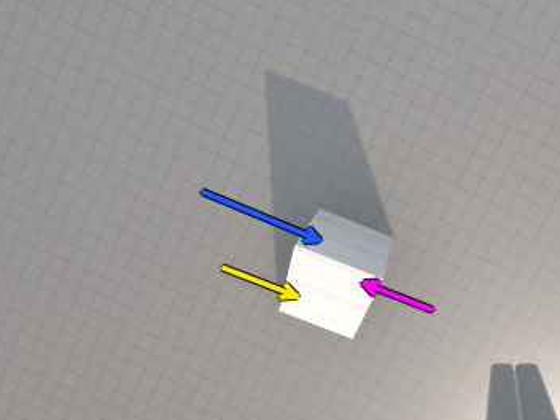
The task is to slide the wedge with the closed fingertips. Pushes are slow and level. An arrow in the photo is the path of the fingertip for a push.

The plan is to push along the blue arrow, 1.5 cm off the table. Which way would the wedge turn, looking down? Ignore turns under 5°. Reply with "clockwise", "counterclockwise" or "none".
clockwise

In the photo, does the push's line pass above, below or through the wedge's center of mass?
Above it

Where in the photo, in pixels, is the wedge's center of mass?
(336, 272)

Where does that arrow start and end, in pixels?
From (203, 192) to (318, 239)
